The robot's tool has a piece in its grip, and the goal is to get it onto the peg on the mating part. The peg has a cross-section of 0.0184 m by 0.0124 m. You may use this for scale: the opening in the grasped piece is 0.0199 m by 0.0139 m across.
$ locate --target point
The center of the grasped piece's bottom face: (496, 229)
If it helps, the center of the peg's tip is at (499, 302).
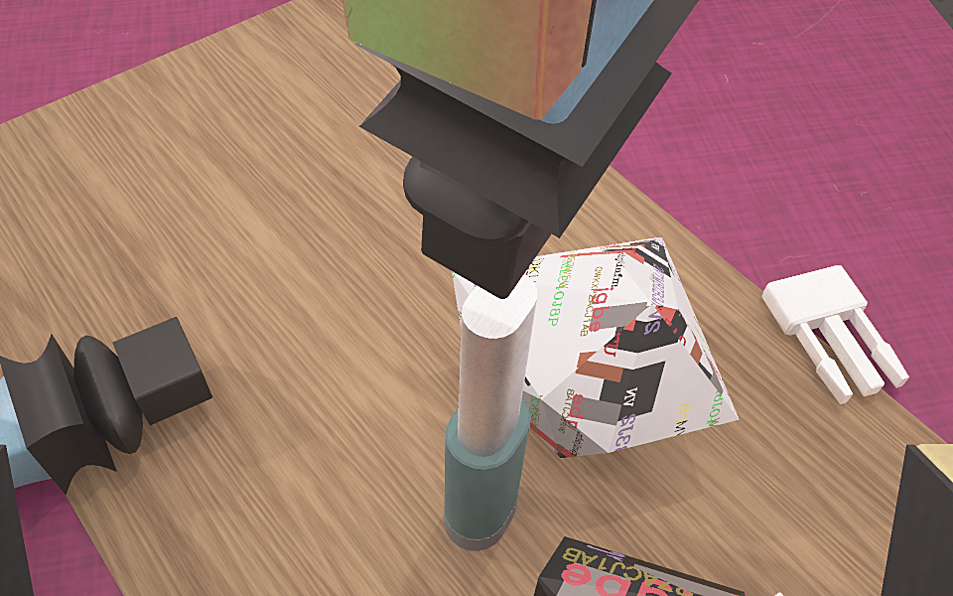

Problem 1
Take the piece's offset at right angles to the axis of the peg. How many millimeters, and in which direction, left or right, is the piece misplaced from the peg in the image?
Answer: 1.9 mm, left
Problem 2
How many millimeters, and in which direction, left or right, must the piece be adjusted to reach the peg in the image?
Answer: 1.9 mm, right
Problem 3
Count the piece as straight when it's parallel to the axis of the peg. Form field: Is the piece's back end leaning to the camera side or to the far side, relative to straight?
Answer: The back end leans 8° to the camera side.
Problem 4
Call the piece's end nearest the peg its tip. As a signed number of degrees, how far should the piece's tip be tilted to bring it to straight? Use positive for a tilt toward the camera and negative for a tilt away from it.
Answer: +8°
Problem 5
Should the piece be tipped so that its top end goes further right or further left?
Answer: left
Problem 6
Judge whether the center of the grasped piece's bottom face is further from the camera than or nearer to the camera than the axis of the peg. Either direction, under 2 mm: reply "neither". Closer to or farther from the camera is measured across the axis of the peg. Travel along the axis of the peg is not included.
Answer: Nearer
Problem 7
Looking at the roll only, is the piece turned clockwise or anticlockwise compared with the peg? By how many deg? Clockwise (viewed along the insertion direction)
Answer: 0 degrees
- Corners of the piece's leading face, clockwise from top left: (488, 162), (570, 207), (504, 302), (418, 252)
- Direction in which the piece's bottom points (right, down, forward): [-0.08, 0.47, 0.88]
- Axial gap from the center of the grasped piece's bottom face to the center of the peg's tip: 26.6 mm
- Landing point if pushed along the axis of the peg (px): (489, 315)
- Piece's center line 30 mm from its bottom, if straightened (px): (506, 98)
